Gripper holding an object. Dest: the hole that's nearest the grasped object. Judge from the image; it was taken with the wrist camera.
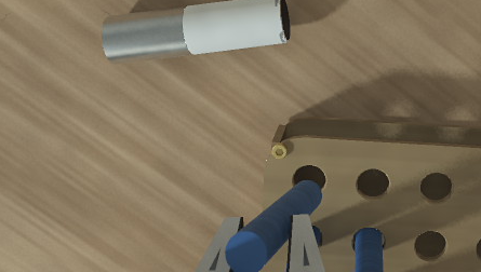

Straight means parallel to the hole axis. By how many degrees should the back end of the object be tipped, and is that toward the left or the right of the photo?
11°, toward the right.
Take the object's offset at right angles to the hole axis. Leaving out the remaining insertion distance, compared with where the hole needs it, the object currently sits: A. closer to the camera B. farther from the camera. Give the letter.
A
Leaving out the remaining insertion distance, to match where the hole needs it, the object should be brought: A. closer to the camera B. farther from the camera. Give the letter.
B
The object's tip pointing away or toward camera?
away
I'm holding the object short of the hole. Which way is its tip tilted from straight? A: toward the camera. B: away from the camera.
B
